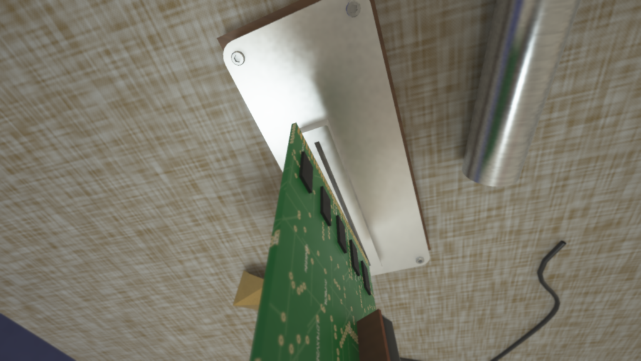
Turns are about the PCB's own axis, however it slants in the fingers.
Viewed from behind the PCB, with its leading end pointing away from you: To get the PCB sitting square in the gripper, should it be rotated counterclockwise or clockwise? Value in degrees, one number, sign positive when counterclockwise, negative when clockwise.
+27
